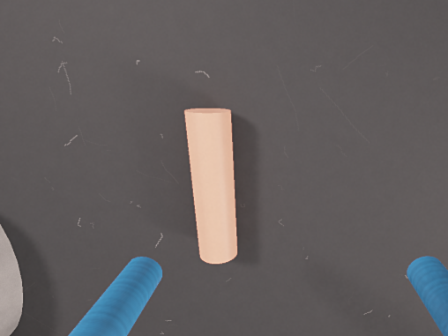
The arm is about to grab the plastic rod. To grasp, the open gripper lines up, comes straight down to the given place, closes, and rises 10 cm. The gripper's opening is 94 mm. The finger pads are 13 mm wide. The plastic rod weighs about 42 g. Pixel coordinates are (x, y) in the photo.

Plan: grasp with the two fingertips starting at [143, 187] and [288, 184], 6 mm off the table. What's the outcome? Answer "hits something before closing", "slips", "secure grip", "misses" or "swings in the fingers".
secure grip
